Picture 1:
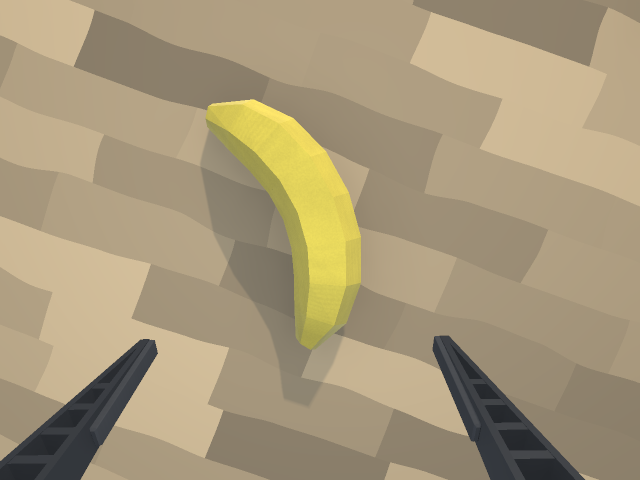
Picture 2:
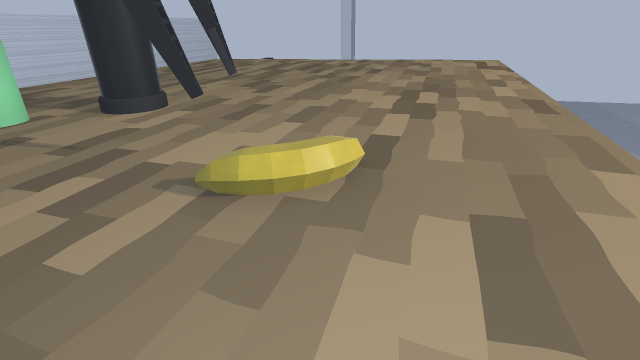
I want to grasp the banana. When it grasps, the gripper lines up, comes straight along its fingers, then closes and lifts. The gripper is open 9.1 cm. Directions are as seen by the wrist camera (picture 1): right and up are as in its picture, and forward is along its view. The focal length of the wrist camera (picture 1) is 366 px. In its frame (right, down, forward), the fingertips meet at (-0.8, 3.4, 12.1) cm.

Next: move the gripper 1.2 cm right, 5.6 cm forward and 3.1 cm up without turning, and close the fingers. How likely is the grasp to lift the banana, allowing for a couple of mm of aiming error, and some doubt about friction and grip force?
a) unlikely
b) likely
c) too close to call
c
